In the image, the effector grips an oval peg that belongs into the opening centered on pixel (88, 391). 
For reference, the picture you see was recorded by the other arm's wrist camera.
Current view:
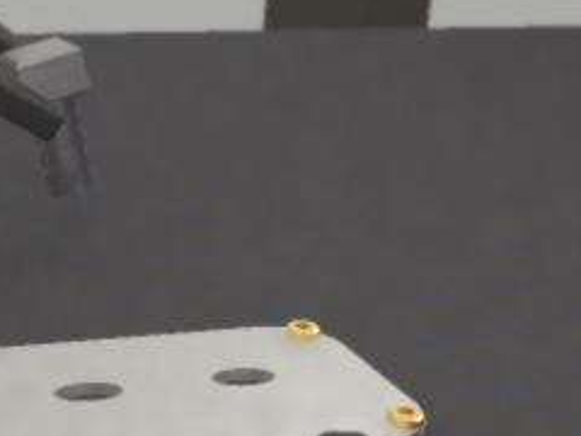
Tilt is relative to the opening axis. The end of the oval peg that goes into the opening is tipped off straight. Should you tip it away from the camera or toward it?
toward
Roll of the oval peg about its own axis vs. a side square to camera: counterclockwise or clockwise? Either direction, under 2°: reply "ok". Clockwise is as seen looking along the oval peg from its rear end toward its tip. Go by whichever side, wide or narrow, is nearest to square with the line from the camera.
counterclockwise
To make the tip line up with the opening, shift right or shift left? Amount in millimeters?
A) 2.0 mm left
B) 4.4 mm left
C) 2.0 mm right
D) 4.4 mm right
D
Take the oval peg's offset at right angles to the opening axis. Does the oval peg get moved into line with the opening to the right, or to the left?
right
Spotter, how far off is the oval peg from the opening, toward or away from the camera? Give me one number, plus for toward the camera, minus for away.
-116.1 mm
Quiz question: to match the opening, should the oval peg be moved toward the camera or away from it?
Toward it
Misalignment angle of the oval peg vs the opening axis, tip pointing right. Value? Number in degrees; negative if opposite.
15
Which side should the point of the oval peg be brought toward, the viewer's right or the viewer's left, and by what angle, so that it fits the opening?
The viewer's left, 15°
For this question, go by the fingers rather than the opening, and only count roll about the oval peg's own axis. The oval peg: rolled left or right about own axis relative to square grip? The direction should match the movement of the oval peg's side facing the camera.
right
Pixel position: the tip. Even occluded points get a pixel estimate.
[72, 190]
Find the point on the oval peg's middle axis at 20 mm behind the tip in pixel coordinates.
[53, 113]
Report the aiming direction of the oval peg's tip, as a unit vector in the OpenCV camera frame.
[0.19, 0.88, 0.44]
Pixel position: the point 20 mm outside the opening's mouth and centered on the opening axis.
[93, 275]
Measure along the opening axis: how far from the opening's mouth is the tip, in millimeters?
1.9 mm
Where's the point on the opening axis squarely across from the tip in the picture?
[89, 381]
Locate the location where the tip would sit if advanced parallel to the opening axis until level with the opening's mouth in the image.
[72, 197]
